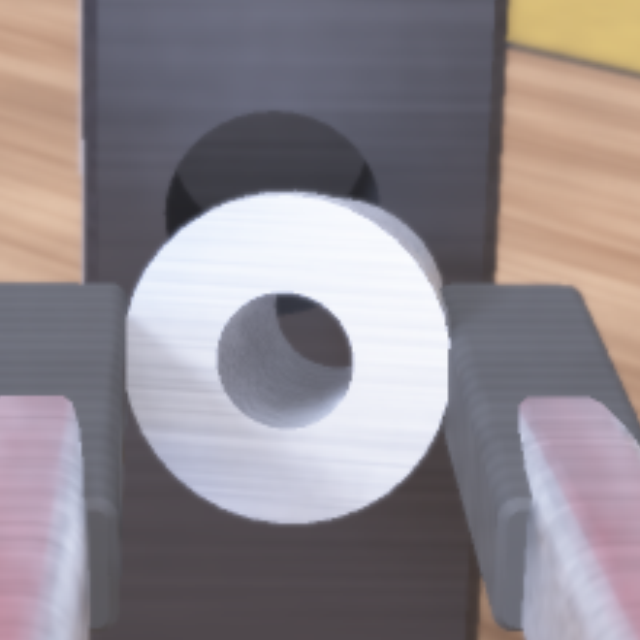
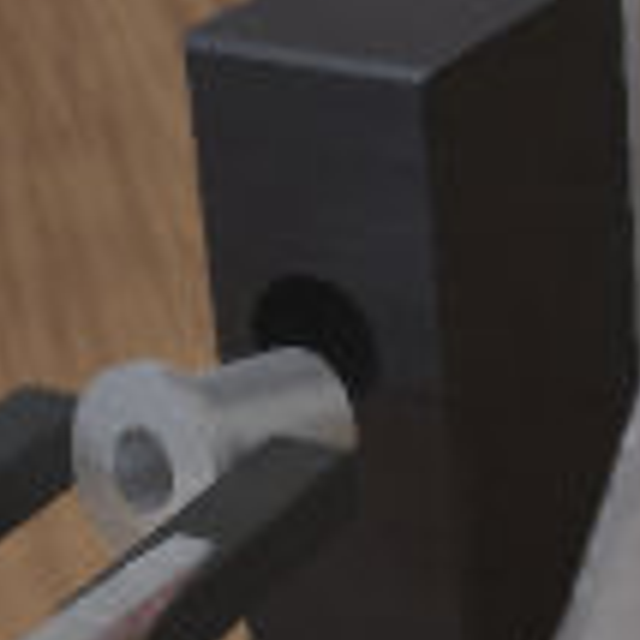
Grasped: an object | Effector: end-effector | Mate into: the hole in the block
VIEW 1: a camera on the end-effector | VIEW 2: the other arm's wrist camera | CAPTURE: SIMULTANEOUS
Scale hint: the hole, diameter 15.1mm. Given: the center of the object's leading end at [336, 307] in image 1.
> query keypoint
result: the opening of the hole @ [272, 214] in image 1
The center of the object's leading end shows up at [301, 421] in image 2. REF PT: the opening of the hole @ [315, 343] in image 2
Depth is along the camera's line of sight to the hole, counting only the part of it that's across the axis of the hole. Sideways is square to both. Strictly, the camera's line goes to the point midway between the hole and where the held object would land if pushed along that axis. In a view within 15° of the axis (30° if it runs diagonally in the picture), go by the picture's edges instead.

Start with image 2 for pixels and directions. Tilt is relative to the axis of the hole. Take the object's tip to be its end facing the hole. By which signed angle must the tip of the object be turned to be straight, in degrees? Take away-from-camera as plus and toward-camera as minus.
+2°
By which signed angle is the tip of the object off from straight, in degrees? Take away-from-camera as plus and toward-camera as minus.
-2°
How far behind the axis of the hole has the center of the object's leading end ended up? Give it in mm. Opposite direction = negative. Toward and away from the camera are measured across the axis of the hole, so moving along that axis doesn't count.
-0.9
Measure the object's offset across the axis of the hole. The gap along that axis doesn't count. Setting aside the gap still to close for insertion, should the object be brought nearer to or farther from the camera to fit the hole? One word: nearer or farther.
farther
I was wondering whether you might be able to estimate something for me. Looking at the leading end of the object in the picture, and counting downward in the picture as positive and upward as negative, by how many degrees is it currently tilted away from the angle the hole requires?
+15°
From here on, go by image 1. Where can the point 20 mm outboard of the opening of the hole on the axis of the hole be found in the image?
[278, 315]
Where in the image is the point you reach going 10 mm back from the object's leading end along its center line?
[311, 333]
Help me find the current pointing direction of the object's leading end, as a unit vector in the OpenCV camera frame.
[0.19, -0.14, 0.97]
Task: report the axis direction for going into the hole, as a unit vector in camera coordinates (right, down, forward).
[-0.01, -0.32, 0.95]
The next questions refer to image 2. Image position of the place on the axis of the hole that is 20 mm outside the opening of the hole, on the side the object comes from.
[192, 432]
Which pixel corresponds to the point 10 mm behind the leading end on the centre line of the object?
[222, 446]
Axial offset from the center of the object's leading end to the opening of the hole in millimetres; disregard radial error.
8.9 mm
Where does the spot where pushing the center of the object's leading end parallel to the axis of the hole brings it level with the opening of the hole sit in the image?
[352, 381]
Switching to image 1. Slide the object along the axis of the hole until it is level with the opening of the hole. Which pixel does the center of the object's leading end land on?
[331, 262]
